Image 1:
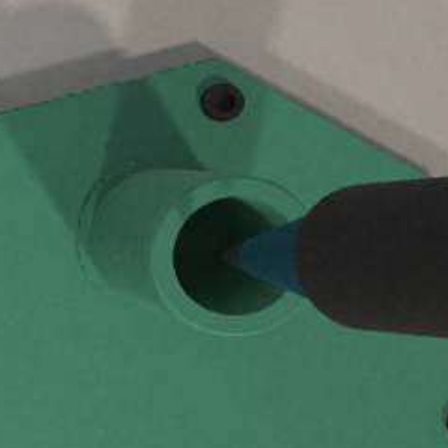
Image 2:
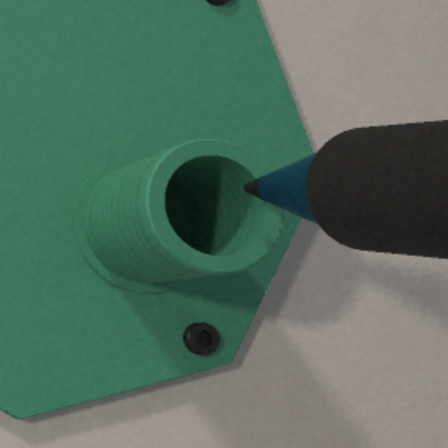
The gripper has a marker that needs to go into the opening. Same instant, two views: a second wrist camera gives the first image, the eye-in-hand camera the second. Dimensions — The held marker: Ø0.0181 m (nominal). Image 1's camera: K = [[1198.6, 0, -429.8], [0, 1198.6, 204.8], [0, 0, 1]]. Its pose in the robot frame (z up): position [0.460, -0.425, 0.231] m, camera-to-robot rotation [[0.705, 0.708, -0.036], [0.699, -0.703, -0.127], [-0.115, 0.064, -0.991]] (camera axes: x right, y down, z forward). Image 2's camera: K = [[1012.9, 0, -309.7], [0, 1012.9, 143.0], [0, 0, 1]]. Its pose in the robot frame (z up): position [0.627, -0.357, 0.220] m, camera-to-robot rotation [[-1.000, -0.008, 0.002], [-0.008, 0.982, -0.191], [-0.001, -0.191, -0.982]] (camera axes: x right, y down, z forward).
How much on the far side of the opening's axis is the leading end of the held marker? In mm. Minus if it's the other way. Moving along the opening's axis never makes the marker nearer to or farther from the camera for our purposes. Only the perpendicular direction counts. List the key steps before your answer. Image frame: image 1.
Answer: Image 1: leading end at [227, 256], opening at [235, 256]
Image 2: leading end at [248, 188], opening at [215, 205]
Let g be the gap along the axis, d the offset away from image 1's camera, and s the offset downward in image 1
s ≈ 0.4 mm
In image 1 it looks -1.1 mm out along the axis: 0.39 g + 0.92 d = -1.1
In image 2 it looks 6.0 mm out along the axis: 0.47 g - 0.85 d - 0.25 s = 6.0
Solving: g = 6.1 mm, d = -3.8 mm
So: -3.8
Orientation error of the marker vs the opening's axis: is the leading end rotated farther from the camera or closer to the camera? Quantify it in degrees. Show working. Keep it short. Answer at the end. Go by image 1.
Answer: If it were straight, the marker would be seen about 23° from end-on
It's seen about 28° from end-on
Its back end leans 28 - 23 = 5° farther from the camera, so its leading end points closer to the camera
So: Closer, 5 degrees
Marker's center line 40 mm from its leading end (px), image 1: [413, 257]
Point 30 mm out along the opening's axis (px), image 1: [336, 280]
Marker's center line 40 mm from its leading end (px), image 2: [406, 189]
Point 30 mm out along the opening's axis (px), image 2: [314, 179]
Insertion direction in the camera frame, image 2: [0.00, 0.19, 0.98]
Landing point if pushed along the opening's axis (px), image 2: [231, 193]
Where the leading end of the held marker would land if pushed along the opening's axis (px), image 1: [210, 252]
